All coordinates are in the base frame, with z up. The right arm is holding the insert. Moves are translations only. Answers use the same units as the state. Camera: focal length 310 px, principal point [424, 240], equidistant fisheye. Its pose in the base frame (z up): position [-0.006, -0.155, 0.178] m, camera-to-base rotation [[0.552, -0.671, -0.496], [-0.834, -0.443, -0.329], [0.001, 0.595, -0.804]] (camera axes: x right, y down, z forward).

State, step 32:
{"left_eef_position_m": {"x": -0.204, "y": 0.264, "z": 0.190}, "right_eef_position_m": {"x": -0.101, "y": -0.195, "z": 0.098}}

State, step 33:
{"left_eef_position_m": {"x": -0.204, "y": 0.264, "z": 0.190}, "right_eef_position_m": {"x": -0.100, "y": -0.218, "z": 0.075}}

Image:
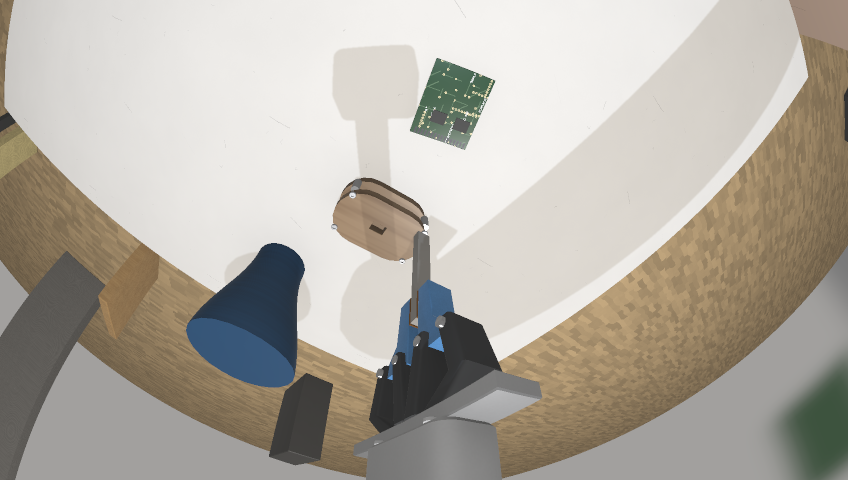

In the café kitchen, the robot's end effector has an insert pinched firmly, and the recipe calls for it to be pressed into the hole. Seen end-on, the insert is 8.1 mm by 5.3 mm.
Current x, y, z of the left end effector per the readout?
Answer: {"x": -0.204, "y": 0.264, "z": 0.190}
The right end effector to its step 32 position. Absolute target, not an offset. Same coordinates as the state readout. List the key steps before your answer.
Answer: Now at {"x": -0.100, "y": -0.218, "z": 0.075}
Move by {"x": -0.001, "y": 0.023, "z": 0.023}
x: -0.100 - 0.001 = -0.101
y: -0.218 + 0.023 = -0.195
z: 0.075 + 0.023 = 0.098
Answer: {"x": -0.101, "y": -0.195, "z": 0.098}
